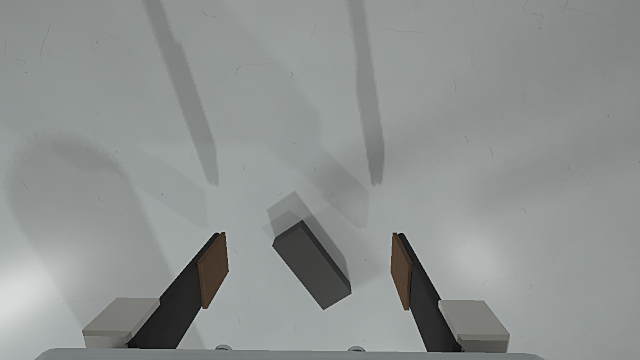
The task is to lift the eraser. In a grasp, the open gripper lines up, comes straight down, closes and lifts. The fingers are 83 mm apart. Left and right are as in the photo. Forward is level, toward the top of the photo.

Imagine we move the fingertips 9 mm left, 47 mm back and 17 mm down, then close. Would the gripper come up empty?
Yes.
